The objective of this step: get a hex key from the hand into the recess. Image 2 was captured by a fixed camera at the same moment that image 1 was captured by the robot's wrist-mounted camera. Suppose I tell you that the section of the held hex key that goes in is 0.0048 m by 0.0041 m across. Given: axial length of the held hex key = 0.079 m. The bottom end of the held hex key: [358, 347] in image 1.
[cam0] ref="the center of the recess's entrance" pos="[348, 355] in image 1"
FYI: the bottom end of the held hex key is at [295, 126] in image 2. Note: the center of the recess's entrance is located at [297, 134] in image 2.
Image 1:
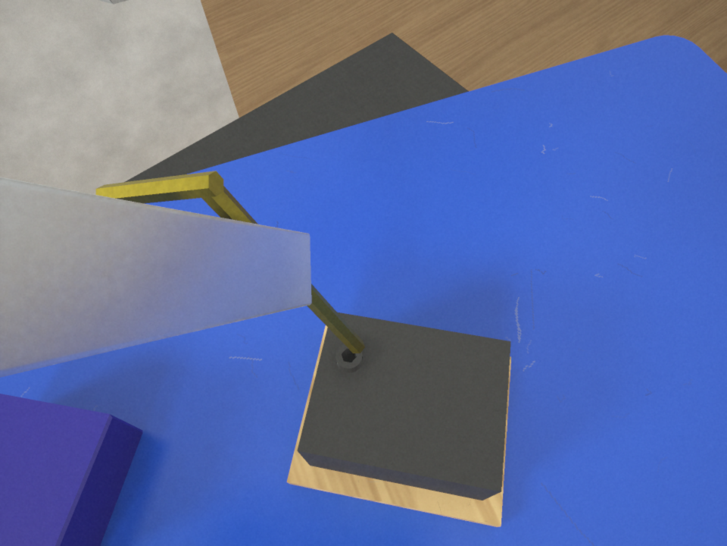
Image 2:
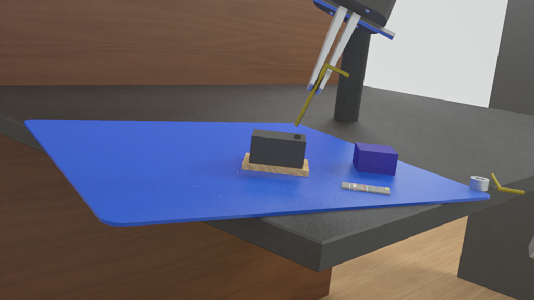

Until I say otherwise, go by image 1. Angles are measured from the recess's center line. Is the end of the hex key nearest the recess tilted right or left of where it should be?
right
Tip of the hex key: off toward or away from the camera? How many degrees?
Toward, 7°
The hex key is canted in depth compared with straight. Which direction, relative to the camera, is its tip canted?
Toward the camera
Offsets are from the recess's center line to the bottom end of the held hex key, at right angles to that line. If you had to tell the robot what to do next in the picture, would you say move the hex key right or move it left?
I'd say move it left.
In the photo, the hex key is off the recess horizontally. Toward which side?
The right side
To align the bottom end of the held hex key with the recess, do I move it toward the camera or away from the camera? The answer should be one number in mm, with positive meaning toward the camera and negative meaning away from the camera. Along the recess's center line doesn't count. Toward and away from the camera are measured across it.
-1
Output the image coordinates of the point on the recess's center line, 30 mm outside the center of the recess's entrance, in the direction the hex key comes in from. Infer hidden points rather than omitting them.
[342, 318]
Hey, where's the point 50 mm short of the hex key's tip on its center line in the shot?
[276, 260]
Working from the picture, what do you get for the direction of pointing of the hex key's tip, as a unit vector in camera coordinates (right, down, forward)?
[0.35, 0.51, 0.78]
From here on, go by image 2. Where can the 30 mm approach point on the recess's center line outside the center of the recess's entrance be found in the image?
[300, 108]
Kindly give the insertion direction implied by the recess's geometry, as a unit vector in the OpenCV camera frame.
[-0.11, 0.97, 0.21]
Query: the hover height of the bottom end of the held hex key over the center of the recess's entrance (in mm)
9 mm
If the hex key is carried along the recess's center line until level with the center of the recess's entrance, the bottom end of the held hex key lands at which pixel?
[294, 134]
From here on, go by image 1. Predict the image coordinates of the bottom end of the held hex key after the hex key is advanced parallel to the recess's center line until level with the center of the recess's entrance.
[359, 357]
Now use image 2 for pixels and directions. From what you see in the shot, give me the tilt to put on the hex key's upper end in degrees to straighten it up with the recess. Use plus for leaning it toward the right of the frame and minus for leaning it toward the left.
-20°
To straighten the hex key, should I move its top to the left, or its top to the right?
Top to the left
